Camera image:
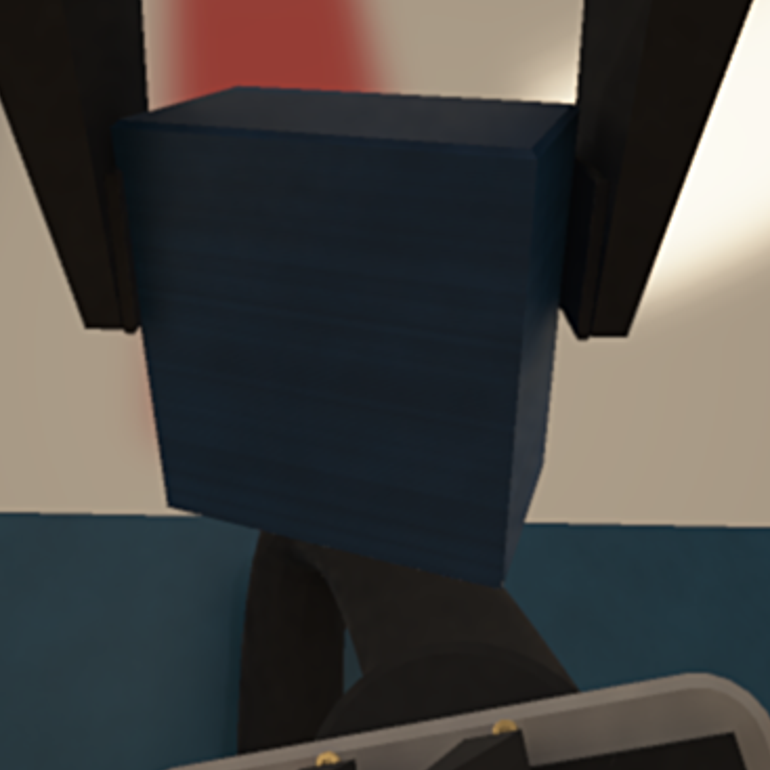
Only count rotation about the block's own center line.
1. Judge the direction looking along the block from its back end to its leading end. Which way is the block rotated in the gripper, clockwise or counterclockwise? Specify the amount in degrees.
20° clockwise
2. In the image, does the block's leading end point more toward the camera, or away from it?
Away
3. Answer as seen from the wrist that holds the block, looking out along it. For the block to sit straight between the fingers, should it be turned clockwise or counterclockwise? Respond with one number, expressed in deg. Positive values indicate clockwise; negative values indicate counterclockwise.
-20
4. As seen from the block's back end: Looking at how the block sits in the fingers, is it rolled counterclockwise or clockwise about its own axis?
Clockwise
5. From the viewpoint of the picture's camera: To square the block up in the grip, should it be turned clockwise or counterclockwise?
Counterclockwise
